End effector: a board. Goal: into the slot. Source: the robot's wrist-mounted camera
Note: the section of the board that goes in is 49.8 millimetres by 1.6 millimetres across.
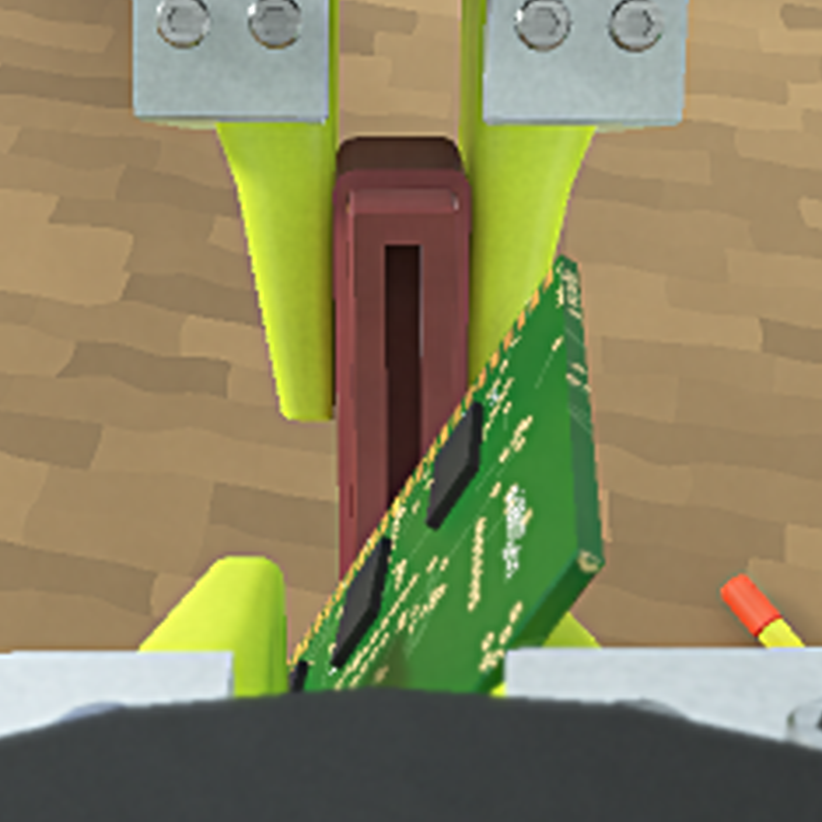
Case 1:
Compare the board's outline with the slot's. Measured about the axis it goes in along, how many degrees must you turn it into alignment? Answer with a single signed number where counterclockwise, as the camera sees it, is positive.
+30 degrees

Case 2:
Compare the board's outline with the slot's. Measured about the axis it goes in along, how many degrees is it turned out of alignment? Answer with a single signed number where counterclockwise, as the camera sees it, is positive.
-30 degrees

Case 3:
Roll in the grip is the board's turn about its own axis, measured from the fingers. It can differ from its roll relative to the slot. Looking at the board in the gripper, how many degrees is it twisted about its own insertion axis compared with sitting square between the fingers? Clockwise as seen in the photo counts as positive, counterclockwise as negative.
30°

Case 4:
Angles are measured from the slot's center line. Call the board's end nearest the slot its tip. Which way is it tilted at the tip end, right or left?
right

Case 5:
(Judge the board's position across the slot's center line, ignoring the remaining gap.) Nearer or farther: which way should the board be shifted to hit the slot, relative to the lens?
Farther

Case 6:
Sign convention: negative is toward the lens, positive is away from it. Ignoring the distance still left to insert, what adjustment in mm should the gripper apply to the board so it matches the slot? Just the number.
5.9

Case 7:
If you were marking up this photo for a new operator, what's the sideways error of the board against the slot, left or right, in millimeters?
Right, 0.8 mm
